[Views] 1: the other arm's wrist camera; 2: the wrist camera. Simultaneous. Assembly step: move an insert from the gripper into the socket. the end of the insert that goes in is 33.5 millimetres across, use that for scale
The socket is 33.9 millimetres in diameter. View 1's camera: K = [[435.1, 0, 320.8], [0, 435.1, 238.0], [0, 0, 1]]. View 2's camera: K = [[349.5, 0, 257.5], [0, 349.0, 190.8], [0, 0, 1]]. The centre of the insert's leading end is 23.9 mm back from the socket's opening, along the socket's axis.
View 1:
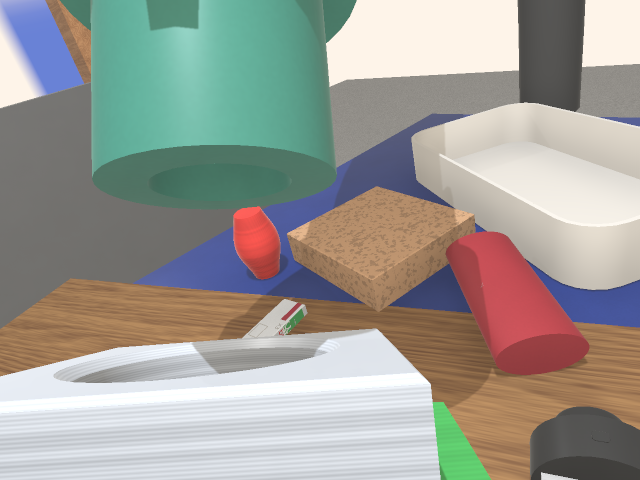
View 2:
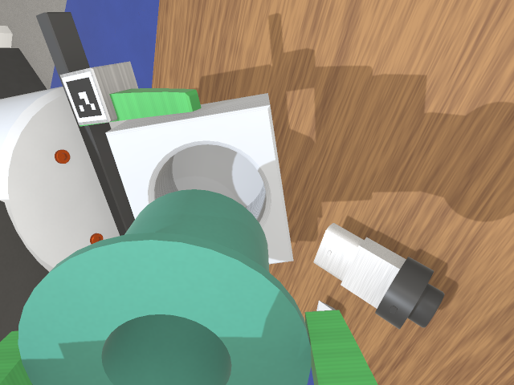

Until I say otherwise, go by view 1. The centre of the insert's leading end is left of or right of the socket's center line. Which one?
Right
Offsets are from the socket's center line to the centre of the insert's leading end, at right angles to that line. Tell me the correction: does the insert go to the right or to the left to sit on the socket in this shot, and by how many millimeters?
To the left, 3 millimeters
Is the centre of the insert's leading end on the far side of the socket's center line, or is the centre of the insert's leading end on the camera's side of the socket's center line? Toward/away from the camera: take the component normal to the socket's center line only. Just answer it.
Camera's side
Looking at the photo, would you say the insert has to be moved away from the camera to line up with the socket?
Yes
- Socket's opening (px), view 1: (208, 354)
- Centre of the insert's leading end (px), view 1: (222, 185)
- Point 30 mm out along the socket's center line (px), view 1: (199, 147)
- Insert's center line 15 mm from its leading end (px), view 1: (217, 87)
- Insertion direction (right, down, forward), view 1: [0.08, 0.99, -0.13]
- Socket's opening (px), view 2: (209, 200)
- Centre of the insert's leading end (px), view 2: (198, 253)
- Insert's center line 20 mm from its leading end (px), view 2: (181, 312)
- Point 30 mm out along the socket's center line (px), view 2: (191, 257)
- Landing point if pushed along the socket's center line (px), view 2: (211, 210)
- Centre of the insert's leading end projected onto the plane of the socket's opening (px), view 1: (230, 352)
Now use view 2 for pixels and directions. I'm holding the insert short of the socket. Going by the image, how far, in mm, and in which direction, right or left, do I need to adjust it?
1 mm, left
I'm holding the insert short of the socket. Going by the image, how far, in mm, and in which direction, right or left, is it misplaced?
1 mm, right
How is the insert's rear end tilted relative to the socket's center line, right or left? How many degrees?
0.2° right
